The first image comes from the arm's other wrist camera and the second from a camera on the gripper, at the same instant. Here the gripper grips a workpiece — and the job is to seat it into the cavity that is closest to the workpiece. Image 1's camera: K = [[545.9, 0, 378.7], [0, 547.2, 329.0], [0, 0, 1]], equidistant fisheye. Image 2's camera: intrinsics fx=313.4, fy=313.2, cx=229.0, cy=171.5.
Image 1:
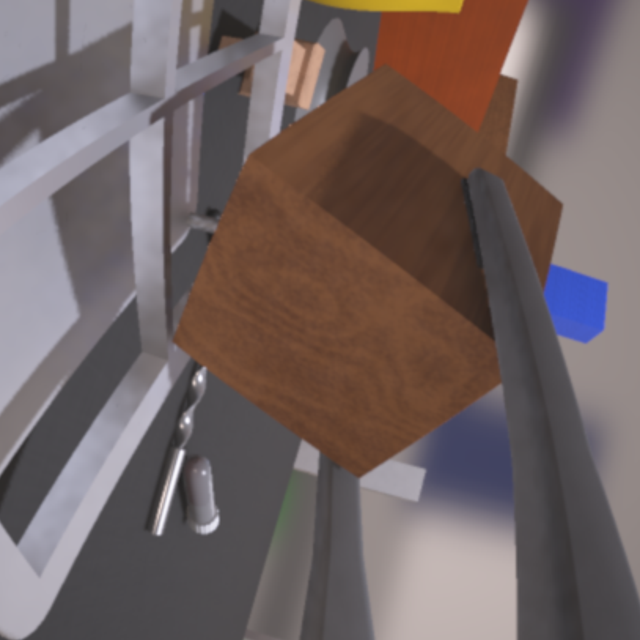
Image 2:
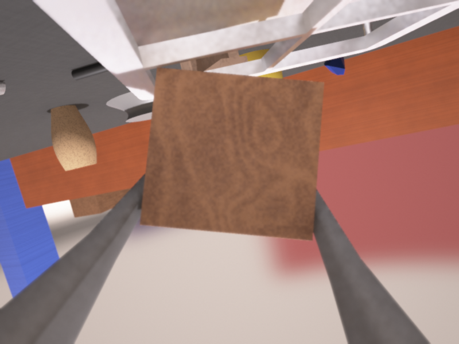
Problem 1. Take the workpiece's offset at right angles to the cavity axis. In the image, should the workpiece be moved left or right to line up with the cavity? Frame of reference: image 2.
Left
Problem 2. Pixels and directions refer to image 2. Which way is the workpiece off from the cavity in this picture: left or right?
right
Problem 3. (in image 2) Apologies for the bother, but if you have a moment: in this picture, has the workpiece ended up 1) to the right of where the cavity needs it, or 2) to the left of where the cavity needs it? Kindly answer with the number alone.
1
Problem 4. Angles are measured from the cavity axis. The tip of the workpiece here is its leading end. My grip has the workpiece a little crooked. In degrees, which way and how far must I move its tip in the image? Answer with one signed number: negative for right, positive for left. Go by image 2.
18°
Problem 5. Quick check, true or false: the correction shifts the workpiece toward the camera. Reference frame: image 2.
False
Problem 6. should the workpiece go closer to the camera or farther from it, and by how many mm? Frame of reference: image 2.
farther from the camera, 6 mm
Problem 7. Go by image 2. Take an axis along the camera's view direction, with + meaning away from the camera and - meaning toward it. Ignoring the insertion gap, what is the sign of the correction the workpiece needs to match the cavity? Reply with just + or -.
+
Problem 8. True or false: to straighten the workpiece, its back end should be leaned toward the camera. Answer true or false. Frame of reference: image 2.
false
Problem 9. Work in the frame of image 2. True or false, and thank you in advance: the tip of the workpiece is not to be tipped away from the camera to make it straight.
True
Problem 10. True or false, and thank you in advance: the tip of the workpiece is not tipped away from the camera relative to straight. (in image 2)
False
